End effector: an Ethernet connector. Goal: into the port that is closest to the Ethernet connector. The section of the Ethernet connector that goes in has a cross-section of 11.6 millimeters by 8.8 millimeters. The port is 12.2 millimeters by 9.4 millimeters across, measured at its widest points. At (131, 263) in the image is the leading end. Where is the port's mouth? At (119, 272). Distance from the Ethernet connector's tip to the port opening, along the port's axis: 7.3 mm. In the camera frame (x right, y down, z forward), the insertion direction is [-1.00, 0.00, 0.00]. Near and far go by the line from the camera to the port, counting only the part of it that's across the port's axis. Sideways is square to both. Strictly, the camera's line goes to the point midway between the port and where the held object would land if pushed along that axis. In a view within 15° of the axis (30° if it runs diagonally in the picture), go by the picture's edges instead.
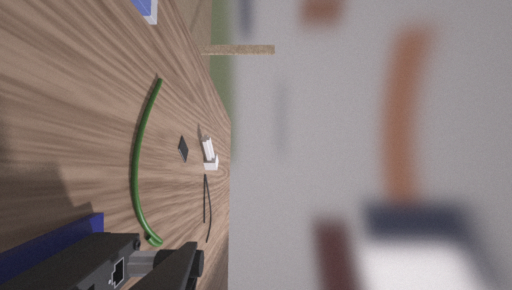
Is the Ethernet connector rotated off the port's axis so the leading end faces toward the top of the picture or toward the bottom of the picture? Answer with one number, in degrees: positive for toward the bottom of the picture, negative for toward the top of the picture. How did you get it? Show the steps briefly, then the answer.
Leading end at (131, 263)
30 mm back along its center line: (183, 263)
If it were straight, that would be at (183, 263)
The difference has a component of 0.3 px toward the top of the picture
At about 1.99 px/mm, that's 0.3 / 1.99 = 0.2 mm
Its rear end leans asin(0.2 / 30) = 0° that way
Answer: 0
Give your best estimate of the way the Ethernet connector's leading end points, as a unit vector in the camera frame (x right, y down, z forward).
[-1.00, 0.00, -0.01]
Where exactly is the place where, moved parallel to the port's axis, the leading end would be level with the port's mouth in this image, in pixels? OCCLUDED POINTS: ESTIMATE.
(119, 263)
